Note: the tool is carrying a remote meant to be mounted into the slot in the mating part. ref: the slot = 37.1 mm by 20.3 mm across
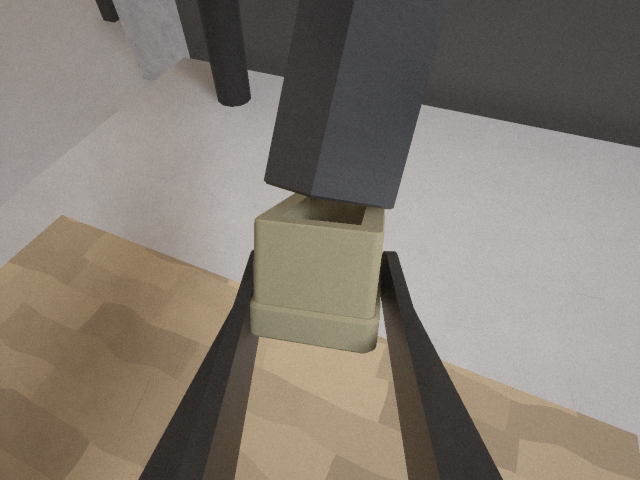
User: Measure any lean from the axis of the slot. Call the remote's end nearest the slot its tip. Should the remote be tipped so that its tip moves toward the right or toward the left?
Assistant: Its tip should move toward the right.
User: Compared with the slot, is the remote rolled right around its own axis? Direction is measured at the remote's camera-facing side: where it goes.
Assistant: no
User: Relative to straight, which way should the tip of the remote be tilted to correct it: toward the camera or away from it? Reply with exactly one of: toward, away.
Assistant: away
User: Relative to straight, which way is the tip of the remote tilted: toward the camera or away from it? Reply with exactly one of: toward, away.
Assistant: toward
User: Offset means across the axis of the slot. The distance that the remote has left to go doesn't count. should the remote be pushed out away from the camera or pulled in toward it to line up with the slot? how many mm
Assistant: pushed out away from the camera, 5 mm
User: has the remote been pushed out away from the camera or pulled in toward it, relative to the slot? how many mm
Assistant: pulled in toward the camera, 5 mm
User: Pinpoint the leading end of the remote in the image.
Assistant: (332, 197)
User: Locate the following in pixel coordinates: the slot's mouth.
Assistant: (331, 206)
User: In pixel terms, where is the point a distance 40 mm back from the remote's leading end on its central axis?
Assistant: (367, 47)
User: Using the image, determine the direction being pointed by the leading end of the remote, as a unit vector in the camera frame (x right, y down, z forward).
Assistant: [-0.22, 0.96, 0.18]
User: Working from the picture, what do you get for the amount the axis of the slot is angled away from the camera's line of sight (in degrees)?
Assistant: 78 deg
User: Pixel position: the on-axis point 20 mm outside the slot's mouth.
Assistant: (336, 136)
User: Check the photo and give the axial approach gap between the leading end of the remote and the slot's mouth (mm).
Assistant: 4 mm
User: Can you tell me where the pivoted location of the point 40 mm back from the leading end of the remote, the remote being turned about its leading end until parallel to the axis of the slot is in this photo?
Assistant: (344, 38)
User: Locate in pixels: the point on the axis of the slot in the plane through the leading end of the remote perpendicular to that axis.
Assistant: (332, 194)
